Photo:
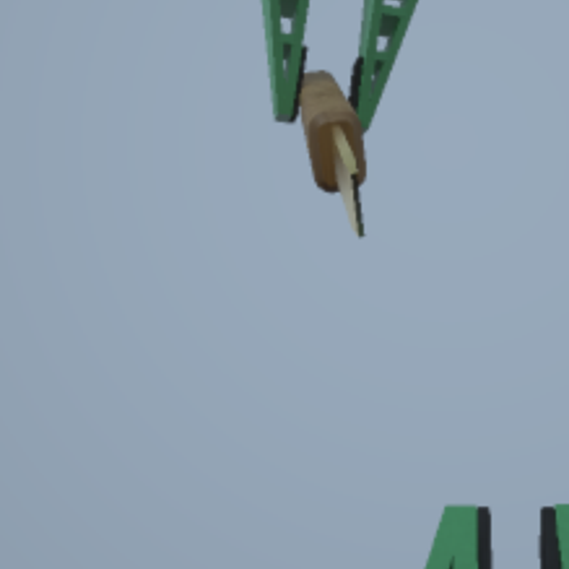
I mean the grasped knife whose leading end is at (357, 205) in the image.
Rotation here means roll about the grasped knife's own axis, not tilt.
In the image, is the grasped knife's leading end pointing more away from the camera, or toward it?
toward
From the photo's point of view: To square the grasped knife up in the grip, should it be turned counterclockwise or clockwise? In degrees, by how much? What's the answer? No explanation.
clockwise, 17 degrees
